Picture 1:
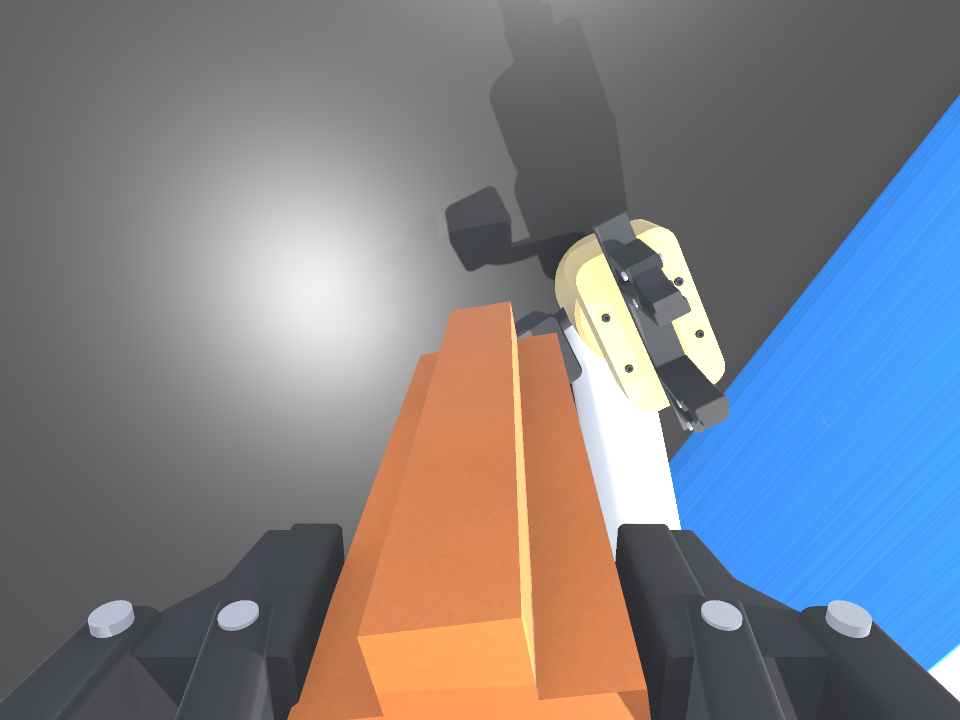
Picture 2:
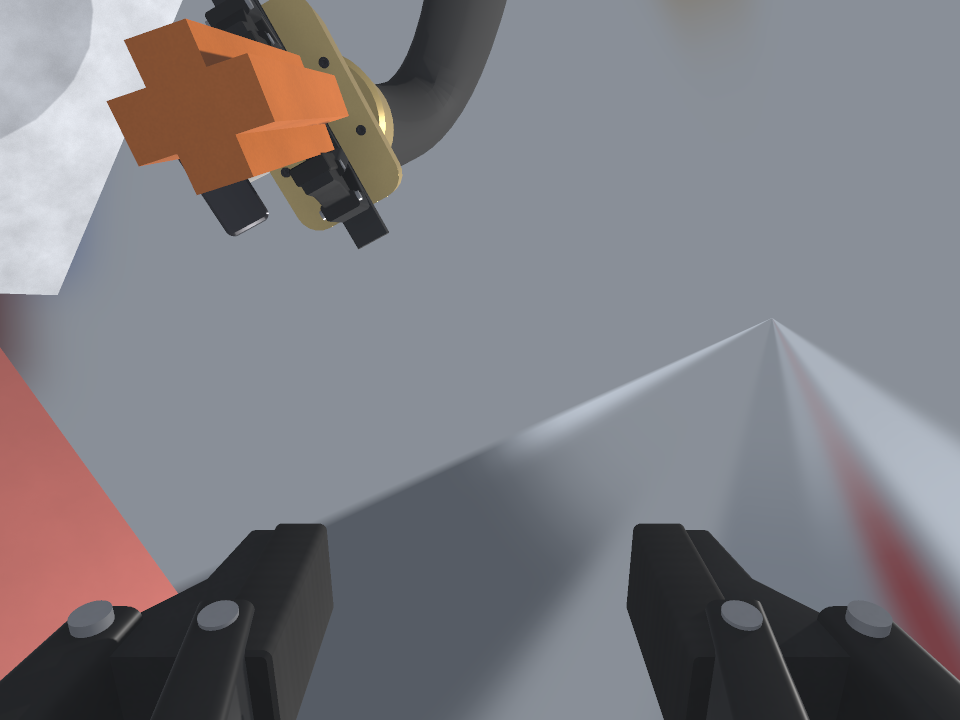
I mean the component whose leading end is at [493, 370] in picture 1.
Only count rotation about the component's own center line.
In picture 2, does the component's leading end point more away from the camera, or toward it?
Toward

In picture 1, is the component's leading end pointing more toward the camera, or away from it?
Away

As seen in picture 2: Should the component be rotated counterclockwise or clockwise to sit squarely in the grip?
Counterclockwise

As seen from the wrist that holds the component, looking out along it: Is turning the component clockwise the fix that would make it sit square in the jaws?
Yes

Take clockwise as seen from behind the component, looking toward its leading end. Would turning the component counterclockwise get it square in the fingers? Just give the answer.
No
